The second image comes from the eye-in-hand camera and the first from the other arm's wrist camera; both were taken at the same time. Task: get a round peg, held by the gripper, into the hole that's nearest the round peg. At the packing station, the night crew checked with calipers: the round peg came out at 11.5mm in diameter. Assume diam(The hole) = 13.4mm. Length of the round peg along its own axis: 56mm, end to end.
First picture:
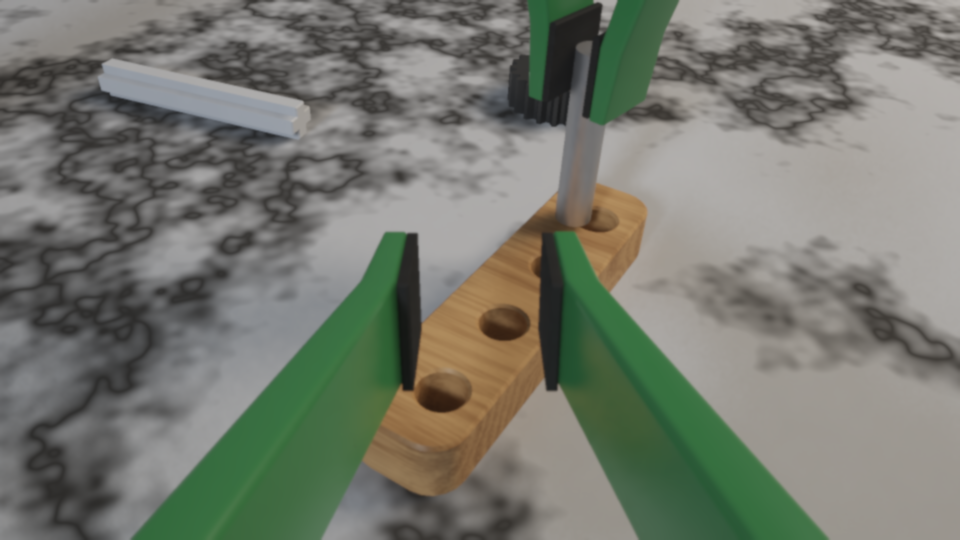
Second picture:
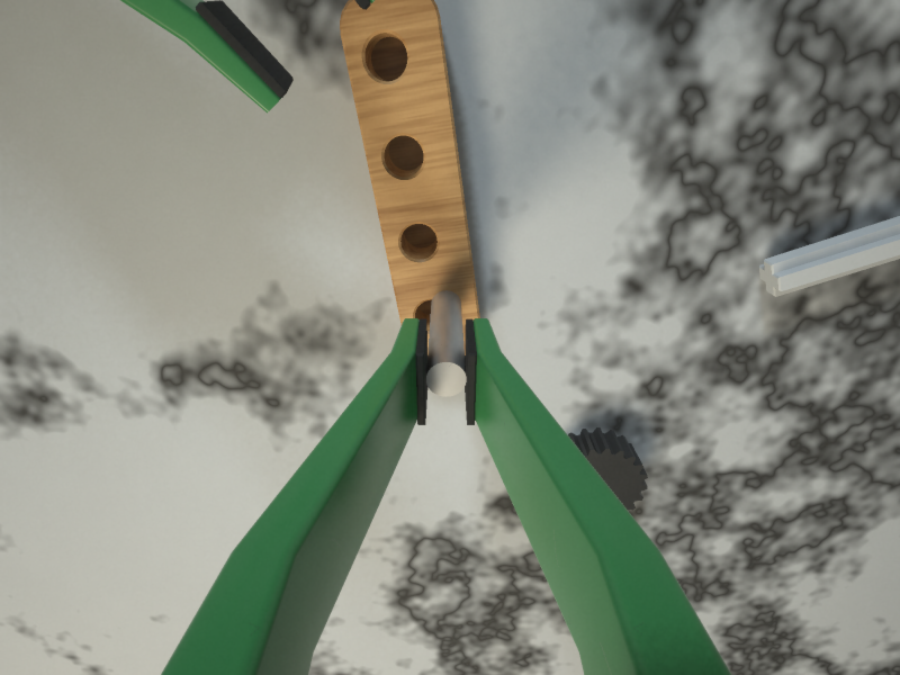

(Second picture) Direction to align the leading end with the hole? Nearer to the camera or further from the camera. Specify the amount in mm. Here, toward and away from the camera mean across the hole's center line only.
Further, 5.8 mm
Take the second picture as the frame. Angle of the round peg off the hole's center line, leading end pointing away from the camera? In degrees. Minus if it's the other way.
0
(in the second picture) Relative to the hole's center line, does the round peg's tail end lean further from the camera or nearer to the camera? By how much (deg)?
0°
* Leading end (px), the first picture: (572, 216)
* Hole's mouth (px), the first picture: (595, 218)
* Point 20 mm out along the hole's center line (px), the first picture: (604, 165)
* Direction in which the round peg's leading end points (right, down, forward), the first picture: [-0.04, 0.78, 0.62]
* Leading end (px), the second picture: (446, 304)
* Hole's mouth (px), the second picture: (432, 316)
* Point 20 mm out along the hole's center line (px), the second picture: (430, 339)
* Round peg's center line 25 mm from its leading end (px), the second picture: (446, 332)
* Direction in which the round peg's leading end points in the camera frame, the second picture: [0.00, -0.45, 0.89]
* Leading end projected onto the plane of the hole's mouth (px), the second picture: (446, 303)
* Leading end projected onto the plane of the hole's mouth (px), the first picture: (572, 219)
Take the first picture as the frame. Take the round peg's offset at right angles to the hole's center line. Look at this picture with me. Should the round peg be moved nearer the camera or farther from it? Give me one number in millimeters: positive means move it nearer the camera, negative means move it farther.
-2.2 mm
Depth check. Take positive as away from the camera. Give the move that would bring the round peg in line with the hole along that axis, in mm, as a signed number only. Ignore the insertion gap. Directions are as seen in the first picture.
+2.2
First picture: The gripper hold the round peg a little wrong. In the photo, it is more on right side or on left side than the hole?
Left side
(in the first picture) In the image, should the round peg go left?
No
